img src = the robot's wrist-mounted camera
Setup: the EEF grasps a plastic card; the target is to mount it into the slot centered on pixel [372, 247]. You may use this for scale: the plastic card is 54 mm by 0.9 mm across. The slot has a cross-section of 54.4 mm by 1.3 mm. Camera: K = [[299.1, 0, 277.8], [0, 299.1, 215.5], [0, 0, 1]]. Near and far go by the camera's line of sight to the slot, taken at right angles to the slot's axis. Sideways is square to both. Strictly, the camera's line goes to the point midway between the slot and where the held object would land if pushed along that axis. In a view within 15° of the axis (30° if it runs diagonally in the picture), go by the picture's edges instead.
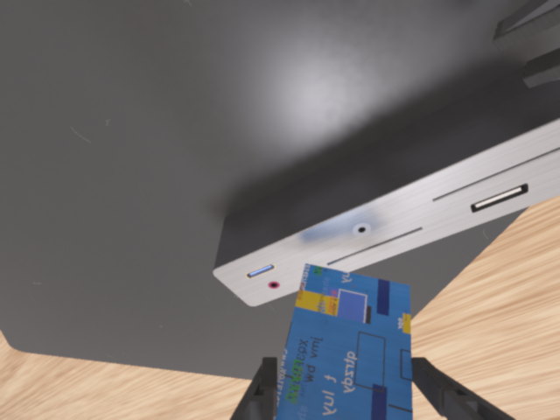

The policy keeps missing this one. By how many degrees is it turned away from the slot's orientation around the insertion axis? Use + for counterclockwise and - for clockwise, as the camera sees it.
-31°
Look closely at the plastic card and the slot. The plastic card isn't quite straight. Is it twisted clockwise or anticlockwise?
clockwise
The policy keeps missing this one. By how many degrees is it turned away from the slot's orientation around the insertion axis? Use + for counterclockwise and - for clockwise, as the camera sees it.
-31°
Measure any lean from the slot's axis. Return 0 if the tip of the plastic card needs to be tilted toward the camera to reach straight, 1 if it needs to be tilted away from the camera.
1
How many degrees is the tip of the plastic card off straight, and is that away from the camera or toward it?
4°, toward the camera
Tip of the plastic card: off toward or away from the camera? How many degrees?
Toward, 4°
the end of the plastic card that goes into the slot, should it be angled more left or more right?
left
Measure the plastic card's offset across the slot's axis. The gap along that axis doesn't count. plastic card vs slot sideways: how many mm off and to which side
12.2 mm, left
